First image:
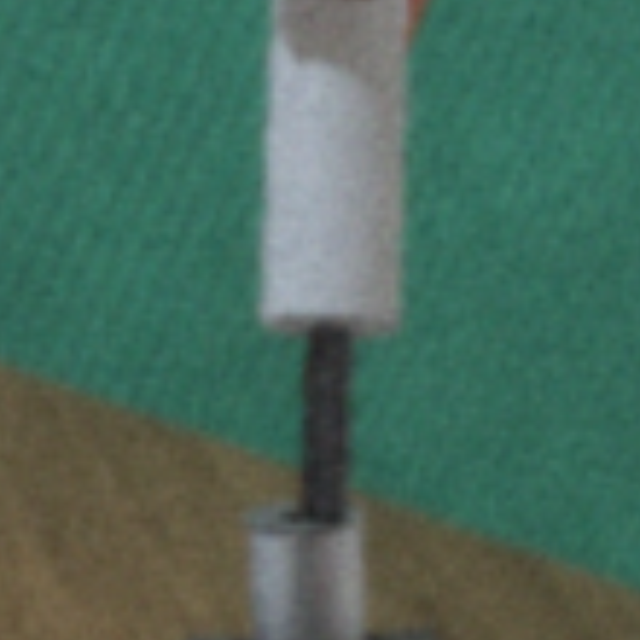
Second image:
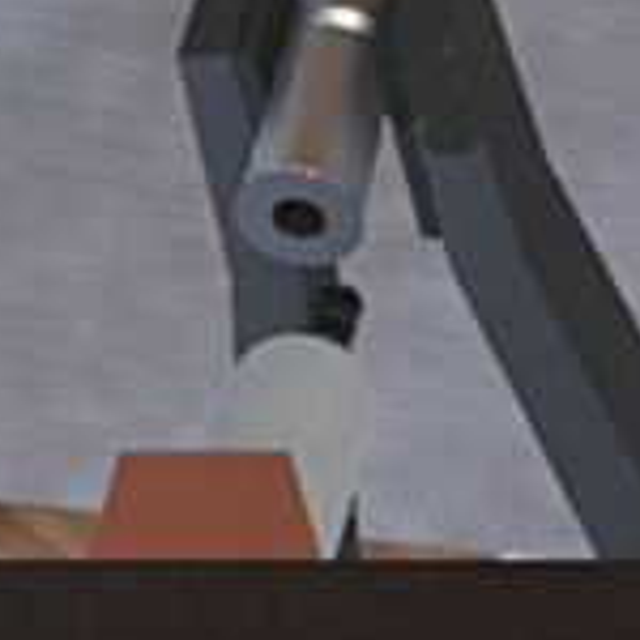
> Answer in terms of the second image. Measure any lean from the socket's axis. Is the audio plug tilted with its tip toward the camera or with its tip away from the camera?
It's tilted 20° with its tip away from the camera.
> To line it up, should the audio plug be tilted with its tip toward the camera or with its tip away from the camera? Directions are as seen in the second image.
Tilt it 20° with its tip toward the camera.
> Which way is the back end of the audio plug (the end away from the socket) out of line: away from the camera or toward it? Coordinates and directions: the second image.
Toward it
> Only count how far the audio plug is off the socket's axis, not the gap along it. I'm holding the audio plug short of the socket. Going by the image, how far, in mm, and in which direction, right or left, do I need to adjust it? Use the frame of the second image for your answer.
4.0 mm, left
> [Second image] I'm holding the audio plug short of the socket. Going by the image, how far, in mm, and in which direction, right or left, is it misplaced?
4.0 mm, right
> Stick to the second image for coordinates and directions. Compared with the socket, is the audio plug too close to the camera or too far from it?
Too far
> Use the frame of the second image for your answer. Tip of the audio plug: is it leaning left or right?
Right.
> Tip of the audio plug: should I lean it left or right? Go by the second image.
Left.
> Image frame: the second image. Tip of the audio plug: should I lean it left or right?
Left.
